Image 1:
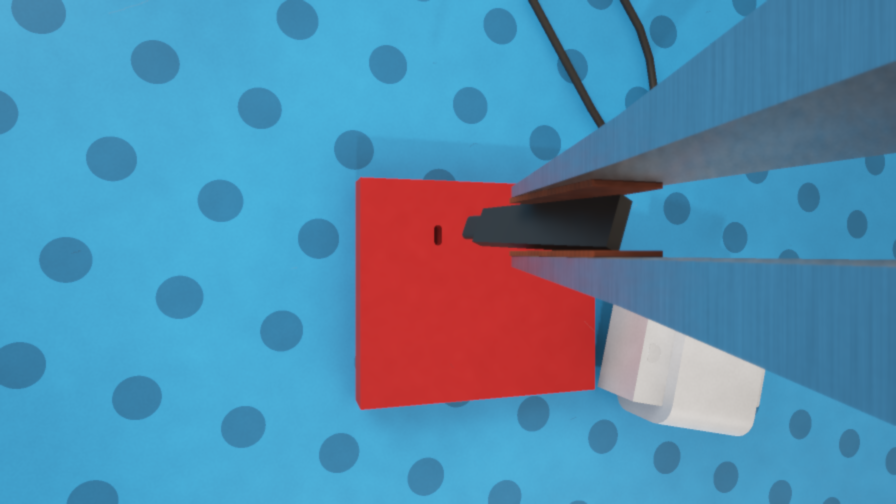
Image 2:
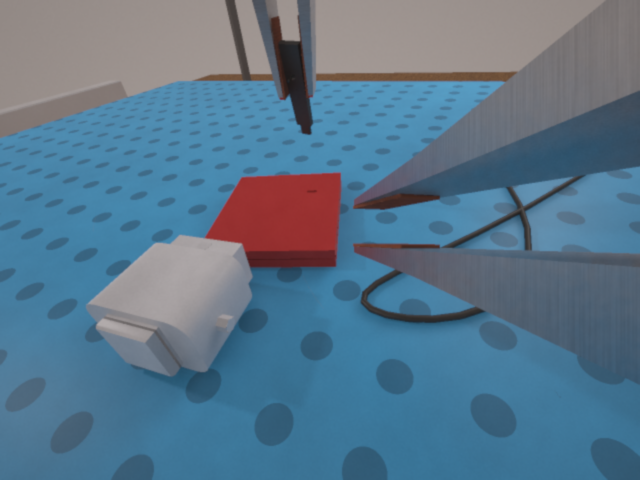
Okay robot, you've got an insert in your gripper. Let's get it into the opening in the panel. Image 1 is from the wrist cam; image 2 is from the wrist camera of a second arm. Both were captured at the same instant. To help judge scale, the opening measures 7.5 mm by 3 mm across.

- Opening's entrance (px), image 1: (438, 235)
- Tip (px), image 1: (467, 227)
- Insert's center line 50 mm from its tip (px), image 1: (607, 223)
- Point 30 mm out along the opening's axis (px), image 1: (465, 232)
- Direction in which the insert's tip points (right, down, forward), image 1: [-0.56, -0.02, 0.83]
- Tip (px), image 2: (306, 133)
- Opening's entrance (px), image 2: (311, 191)
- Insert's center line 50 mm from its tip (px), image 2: (290, 49)
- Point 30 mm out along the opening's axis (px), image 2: (306, 151)
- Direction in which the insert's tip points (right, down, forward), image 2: [0.14, 0.57, 0.81]
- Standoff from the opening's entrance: 40.6 mm
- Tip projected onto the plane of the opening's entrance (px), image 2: (313, 189)
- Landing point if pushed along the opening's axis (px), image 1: (429, 232)

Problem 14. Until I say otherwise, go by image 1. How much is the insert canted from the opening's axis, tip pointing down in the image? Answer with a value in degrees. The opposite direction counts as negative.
-3.2

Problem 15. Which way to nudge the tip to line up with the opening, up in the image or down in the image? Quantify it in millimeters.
Down, 1.3 mm

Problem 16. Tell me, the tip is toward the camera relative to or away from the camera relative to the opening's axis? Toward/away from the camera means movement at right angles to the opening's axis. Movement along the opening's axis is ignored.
Toward

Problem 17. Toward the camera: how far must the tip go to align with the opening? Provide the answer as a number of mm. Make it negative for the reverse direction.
-2.9

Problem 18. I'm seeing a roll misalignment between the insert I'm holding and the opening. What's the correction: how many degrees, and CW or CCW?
21.4° CCW

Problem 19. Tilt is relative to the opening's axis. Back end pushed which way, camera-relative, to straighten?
Toward the camera.

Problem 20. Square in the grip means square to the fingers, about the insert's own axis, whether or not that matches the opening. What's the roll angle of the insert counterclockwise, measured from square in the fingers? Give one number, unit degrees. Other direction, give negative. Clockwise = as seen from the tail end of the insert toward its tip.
-21.2

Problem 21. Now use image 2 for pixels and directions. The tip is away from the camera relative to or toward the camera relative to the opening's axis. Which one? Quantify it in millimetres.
Away, 2.8 mm
